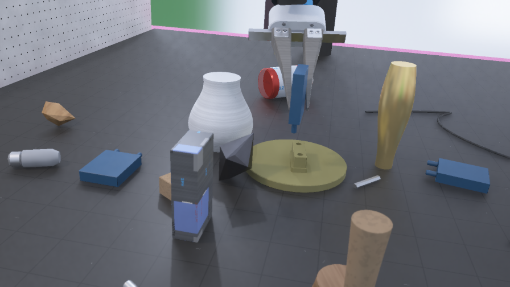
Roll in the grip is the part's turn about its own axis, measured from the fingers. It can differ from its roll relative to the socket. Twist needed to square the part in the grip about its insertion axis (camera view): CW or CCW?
CCW
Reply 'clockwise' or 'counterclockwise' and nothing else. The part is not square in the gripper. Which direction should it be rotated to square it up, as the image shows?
counterclockwise
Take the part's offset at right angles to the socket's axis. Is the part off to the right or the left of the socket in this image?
The left
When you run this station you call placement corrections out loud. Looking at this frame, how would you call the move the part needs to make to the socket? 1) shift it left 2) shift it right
2
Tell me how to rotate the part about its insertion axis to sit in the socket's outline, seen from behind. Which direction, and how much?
Counterclockwise, 10 degrees
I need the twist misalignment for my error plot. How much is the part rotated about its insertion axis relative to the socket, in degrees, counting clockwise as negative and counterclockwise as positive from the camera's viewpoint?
-10°
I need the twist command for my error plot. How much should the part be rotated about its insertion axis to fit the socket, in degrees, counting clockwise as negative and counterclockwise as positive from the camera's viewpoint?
10°
